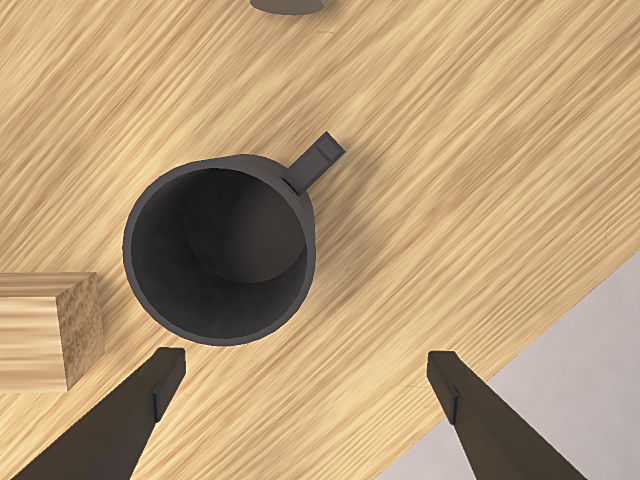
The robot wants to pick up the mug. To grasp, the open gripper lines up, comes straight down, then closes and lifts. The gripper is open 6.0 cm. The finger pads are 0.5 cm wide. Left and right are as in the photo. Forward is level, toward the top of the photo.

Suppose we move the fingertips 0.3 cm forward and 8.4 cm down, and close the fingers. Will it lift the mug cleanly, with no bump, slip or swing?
Yes.

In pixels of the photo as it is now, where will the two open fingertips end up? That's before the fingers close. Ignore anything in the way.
(238, 262) and (379, 264)

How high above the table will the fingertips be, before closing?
7.9 cm

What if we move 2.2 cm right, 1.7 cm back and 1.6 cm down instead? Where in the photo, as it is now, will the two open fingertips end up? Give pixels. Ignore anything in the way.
(280, 387) and (485, 389)

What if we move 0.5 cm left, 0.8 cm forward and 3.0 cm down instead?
(193, 291) and (387, 294)
